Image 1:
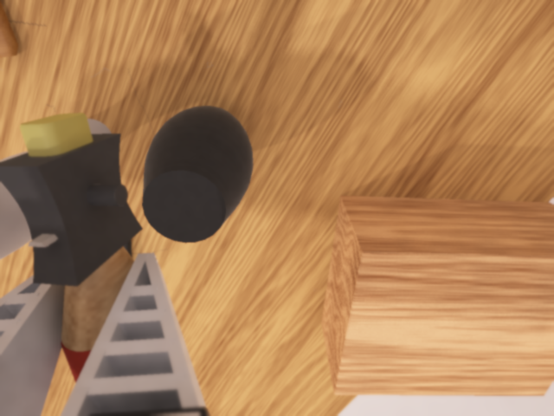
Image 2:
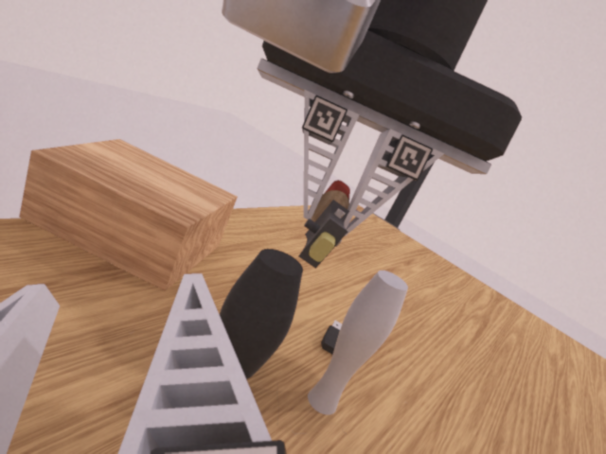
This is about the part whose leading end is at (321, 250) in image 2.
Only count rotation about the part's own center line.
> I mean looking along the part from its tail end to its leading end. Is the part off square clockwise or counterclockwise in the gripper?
counterclockwise
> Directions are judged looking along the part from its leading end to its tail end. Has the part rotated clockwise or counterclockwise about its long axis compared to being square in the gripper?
clockwise
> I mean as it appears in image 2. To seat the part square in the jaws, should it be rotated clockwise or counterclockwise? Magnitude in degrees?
counterclockwise, 12.7°
